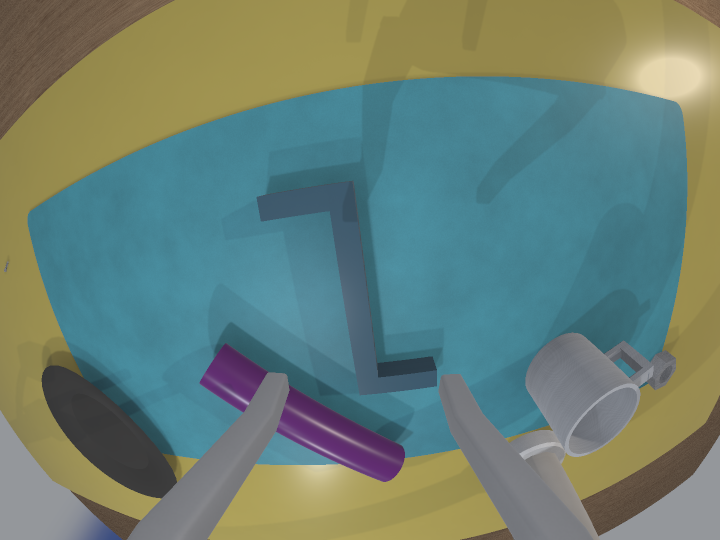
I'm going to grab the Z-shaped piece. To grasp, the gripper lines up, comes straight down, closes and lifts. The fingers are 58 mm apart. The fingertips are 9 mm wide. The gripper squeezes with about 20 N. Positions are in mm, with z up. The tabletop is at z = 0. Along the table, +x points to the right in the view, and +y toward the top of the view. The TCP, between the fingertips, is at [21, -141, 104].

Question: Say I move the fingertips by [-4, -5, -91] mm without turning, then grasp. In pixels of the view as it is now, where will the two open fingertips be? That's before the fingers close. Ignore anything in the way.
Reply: [313, 302] and [403, 302]

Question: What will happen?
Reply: It's held firmly, and lifts cleanly.

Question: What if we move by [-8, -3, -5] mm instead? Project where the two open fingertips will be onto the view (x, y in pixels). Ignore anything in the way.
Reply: [273, 381] and [416, 384]

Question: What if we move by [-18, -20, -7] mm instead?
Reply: [257, 404] and [388, 410]

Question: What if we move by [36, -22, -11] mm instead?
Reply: [379, 408] and [501, 401]

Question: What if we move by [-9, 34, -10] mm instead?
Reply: [262, 292] and [419, 293]
